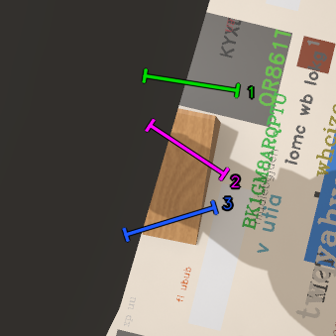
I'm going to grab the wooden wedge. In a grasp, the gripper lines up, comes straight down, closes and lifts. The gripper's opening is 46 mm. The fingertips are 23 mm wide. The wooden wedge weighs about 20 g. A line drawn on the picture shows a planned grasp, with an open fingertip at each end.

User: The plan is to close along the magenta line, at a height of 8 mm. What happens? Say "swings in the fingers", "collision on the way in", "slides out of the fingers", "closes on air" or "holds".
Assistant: holds
